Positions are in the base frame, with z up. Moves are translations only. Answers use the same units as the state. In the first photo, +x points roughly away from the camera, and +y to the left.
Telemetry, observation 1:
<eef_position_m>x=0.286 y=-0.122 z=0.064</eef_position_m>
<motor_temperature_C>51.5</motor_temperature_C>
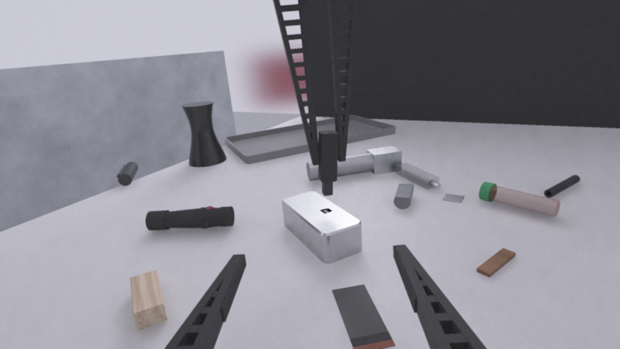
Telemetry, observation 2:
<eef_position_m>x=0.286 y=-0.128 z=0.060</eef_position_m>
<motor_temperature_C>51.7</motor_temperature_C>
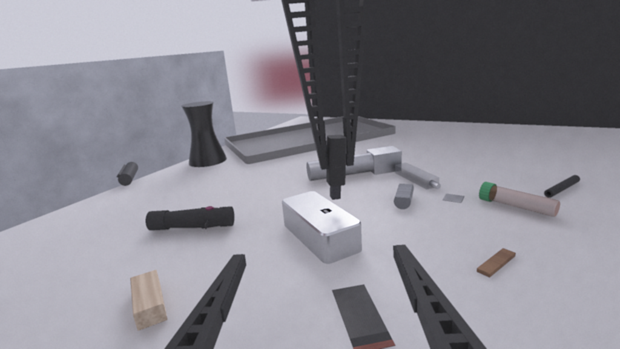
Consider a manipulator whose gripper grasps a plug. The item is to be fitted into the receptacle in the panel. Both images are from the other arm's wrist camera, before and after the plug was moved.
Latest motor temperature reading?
51.7 C
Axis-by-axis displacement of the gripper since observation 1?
x=0.000 y=-0.006 z=-0.004
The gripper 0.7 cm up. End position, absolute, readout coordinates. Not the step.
x=0.286 y=-0.128 z=0.067
